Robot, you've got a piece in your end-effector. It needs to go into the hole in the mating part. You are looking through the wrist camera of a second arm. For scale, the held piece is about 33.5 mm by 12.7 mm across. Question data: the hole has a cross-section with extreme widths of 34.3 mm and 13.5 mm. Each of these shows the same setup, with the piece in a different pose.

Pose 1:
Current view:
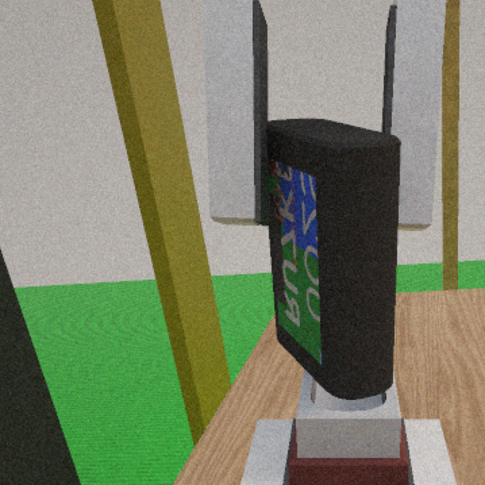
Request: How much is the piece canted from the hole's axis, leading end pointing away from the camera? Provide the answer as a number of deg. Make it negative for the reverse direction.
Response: 4

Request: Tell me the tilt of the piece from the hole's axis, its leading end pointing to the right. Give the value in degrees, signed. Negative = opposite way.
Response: 1

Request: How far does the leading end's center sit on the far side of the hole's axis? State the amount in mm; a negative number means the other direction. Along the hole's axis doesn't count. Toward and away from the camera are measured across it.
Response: 0.2
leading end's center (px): (330, 360)
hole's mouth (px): (348, 372)
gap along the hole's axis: 2.4 mm

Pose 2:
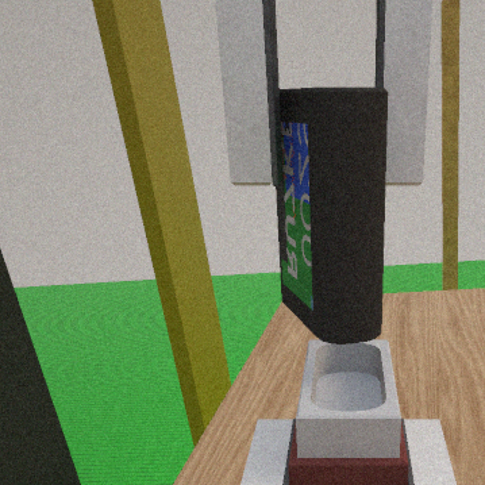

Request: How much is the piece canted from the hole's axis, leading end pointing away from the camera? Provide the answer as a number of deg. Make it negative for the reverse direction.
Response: 0

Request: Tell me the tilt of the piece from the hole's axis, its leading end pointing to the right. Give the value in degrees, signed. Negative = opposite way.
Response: 0

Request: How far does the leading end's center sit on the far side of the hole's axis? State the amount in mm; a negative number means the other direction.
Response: 9.8
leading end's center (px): (328, 317)
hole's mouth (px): (348, 372)
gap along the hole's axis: 7.9 mm

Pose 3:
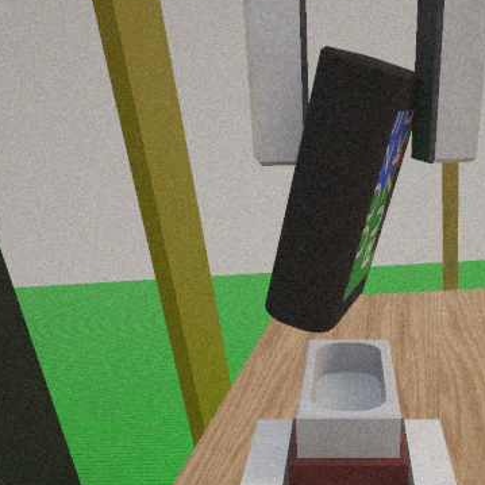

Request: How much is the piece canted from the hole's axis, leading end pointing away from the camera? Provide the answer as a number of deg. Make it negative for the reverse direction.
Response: 5

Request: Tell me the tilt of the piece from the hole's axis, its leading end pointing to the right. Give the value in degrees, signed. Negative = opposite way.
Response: -16

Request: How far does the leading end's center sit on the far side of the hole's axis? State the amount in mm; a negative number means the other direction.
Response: 4.8
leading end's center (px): (317, 299)
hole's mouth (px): (348, 372)
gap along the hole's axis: 13.0 mm

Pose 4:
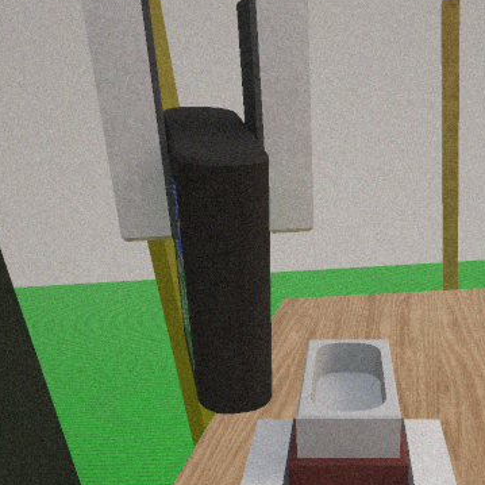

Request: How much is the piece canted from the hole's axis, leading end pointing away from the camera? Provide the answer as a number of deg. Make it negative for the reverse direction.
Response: 10

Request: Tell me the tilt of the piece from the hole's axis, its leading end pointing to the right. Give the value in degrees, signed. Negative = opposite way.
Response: -3

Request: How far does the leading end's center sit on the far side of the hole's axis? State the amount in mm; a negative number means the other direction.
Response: -0.8
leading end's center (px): (225, 363)
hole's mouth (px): (348, 372)
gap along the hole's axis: 3.0 mm

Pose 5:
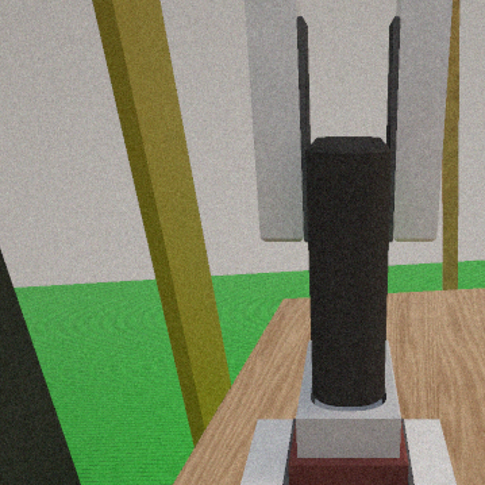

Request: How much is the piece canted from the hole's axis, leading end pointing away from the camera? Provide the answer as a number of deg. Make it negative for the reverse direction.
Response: 0

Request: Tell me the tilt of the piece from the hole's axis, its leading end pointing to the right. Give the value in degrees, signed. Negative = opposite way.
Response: 0

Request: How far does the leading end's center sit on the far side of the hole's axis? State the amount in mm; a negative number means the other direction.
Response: 0.0
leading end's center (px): (348, 371)
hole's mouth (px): (348, 372)
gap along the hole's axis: 0.3 mm

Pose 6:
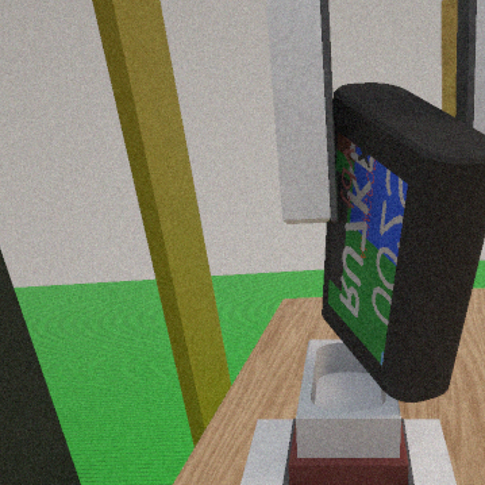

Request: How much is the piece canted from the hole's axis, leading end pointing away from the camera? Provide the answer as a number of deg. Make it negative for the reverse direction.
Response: 15

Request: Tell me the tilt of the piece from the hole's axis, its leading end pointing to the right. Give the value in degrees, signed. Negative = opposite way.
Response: -5

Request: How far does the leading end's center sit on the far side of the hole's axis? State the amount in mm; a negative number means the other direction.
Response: -2.0
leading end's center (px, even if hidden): (381, 348)
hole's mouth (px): (348, 372)
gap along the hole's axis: 5.8 mm

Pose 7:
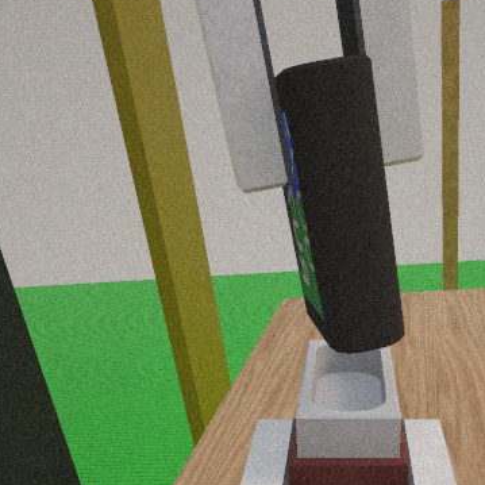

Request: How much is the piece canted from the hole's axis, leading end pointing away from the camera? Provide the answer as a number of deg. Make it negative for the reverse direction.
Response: -1

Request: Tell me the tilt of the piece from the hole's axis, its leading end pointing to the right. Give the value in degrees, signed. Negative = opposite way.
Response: 9

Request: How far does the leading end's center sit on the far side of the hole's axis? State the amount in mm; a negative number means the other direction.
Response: -2.9
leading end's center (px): (351, 324)
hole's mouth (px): (348, 372)
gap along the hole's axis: 10.5 mm

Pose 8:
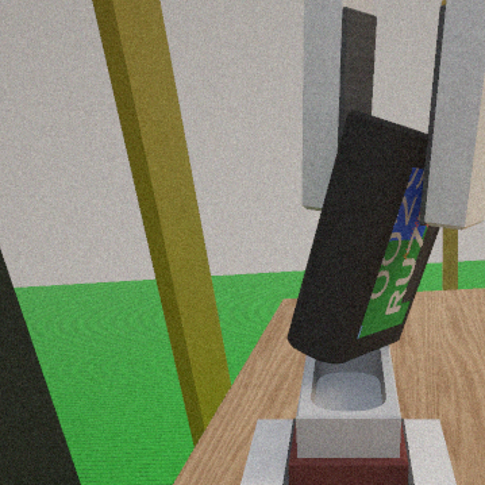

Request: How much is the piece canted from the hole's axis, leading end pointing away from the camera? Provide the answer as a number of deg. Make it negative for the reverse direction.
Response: 0

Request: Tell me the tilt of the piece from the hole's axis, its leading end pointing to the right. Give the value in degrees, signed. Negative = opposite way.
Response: -17

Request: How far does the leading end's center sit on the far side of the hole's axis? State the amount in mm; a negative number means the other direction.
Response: 8.7
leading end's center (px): (346, 340)
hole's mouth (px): (348, 372)
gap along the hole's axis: 3.4 mm
